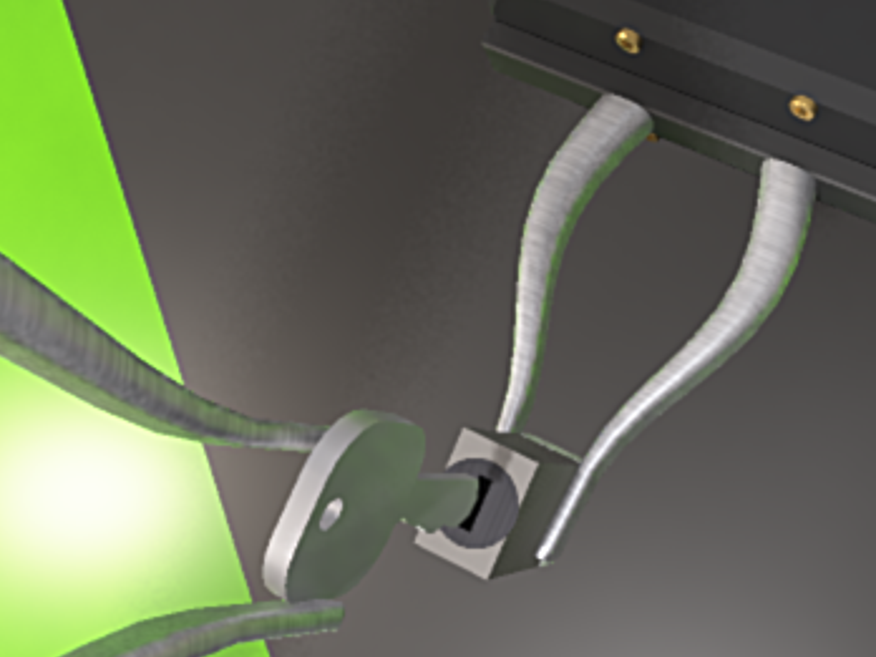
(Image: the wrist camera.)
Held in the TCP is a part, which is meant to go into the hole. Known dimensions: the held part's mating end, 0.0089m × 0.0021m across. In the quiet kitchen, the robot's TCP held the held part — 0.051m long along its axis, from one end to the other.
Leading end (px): (467, 503)
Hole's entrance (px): (475, 503)
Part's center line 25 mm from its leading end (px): (398, 505)
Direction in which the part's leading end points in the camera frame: [0.25, -0.01, 0.97]
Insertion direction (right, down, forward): [0.25, -0.02, 0.97]
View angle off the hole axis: 21°
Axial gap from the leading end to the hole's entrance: 9.8 mm
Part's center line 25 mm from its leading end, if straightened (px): (399, 507)
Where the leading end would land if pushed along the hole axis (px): (489, 501)
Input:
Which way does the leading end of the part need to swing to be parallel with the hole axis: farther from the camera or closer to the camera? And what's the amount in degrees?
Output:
0°
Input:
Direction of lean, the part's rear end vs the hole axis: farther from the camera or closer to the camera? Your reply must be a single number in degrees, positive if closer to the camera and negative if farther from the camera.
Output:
0
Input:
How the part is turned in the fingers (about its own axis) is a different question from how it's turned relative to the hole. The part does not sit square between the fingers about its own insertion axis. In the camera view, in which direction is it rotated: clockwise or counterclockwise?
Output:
Clockwise
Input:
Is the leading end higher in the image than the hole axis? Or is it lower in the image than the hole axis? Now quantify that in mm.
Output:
0.2 mm higher
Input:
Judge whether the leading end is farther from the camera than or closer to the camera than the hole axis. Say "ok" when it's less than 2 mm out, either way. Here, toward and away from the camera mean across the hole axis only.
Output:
Closer
